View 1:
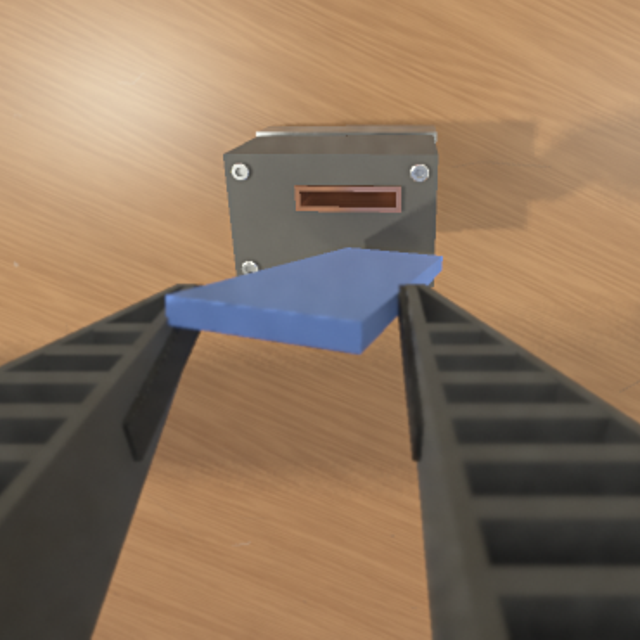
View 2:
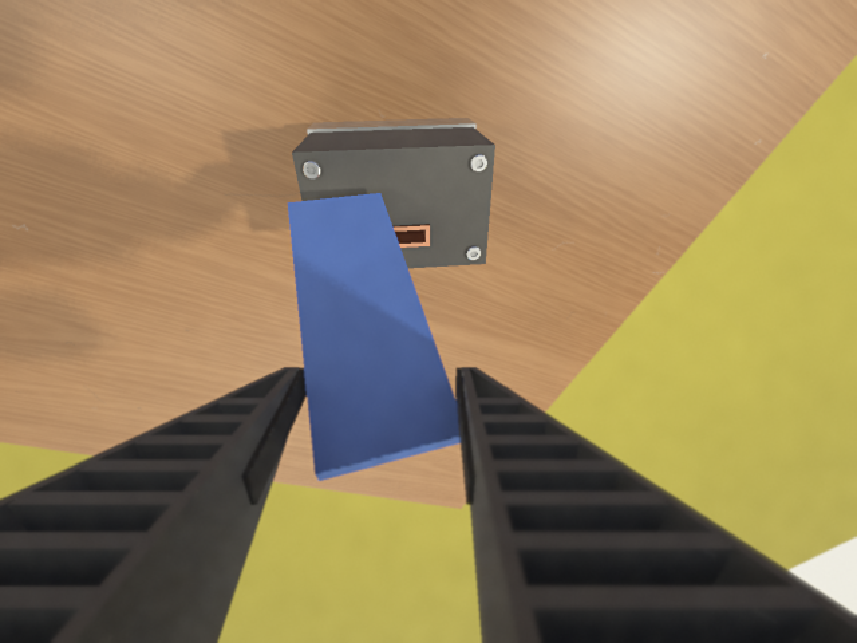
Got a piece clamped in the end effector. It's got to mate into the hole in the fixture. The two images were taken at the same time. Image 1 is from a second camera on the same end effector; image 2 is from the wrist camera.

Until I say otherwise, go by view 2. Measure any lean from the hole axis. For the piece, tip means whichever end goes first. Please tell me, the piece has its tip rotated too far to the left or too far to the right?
Too far to the left.

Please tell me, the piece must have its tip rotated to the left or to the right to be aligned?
To the right.

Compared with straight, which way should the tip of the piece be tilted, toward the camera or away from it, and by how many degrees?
Away from the camera, 14°

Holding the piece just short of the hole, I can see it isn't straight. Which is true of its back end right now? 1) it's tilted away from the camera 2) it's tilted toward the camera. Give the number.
1

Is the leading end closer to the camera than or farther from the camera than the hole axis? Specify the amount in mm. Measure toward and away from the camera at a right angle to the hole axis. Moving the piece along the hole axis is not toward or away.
12.6 mm closer

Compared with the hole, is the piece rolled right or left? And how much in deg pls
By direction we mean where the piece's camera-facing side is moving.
1 degree right

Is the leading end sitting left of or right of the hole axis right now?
Left

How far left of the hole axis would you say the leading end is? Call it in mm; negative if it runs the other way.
18.3
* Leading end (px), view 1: (393, 258)
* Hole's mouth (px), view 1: (347, 199)
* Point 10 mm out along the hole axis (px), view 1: (343, 208)
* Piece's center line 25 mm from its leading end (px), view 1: (372, 268)
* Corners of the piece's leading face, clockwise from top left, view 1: (348, 247), (442, 256), (441, 270), (347, 261)
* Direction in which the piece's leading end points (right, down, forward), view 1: [0.28, -0.04, 0.96]
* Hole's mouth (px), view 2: (385, 238)
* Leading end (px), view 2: (336, 203)
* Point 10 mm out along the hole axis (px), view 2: (385, 249)
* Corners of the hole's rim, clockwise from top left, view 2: (343, 234), (425, 229), (426, 242), (345, 247)
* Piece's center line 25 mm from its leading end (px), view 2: (347, 252)
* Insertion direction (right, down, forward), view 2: [-0.10, -0.58, 0.81]
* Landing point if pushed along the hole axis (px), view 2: (338, 195)
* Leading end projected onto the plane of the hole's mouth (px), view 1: (394, 249)
